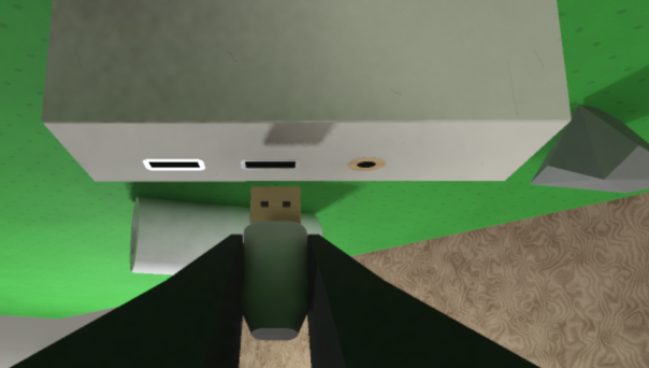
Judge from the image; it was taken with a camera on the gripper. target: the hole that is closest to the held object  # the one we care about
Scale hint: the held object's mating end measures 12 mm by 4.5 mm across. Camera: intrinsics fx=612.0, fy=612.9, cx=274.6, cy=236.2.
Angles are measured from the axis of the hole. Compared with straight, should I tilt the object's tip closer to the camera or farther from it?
Closer to the camera.
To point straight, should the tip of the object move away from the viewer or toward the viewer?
toward
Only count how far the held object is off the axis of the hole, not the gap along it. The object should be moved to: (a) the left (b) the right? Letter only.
a
